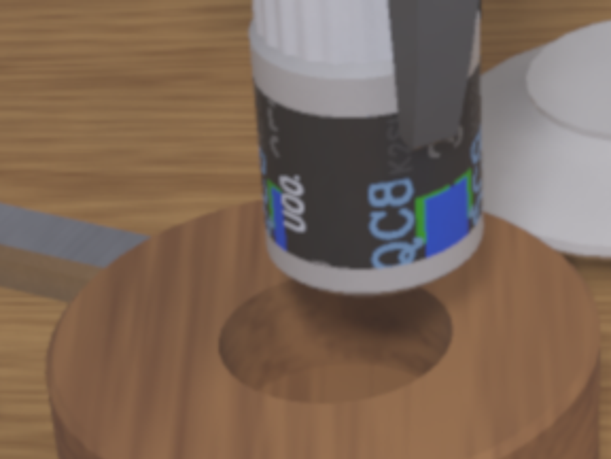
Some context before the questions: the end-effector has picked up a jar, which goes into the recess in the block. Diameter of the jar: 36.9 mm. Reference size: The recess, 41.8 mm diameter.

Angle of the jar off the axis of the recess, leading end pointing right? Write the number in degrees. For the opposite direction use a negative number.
0

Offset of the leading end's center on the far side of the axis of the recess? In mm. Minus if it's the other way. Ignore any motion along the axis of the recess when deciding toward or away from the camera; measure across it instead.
-3.4

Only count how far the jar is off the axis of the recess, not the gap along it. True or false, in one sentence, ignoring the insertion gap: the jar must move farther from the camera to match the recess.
True, it must move farther from the camera.

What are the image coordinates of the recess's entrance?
[334, 335]

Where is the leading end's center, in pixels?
[374, 243]

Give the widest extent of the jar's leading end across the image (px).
192

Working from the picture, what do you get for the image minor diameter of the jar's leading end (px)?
101

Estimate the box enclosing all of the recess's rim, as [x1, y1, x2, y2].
[218, 271, 452, 403]

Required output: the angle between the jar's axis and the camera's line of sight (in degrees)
58

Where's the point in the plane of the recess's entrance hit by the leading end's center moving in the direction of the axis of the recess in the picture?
[379, 342]

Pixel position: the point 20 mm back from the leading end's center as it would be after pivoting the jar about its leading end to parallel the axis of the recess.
[369, 139]
